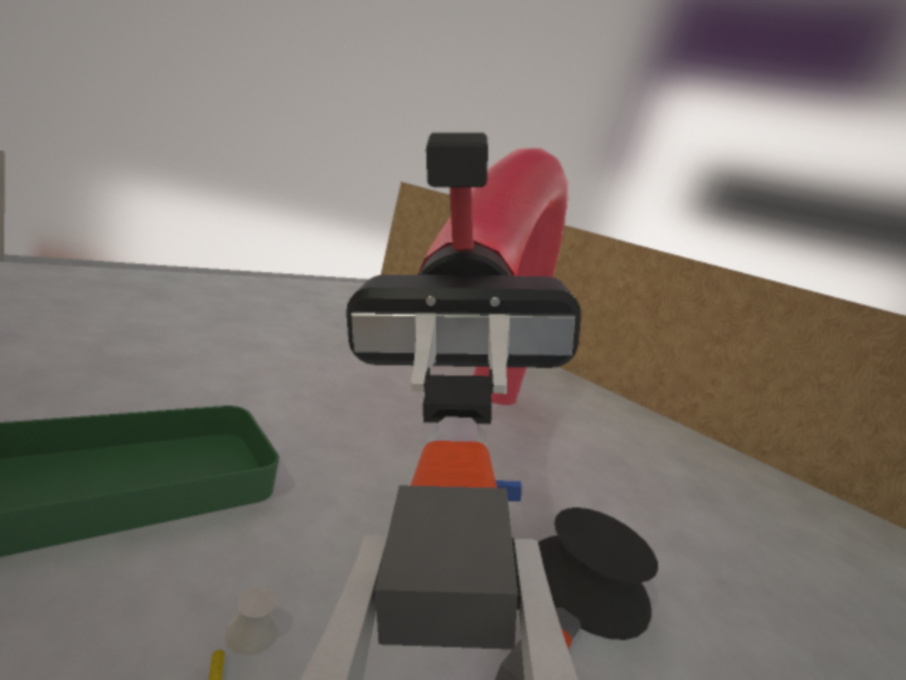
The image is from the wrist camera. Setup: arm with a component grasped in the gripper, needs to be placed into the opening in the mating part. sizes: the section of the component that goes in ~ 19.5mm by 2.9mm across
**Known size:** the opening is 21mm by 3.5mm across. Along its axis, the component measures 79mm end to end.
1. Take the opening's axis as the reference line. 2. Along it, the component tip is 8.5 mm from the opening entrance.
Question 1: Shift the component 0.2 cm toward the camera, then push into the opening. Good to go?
No. That move goes the wrong way. Shift the component 0.2 cm away from the camera. Then slide it straight in.
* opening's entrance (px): x=457, y=413
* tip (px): x=458, y=420
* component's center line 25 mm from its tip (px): x=455, y=461
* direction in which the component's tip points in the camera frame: [0.04, -0.34, 0.94]
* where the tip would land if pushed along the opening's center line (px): x=458, y=408
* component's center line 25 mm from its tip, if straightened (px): x=455, y=460
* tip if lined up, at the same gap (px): x=456, y=425
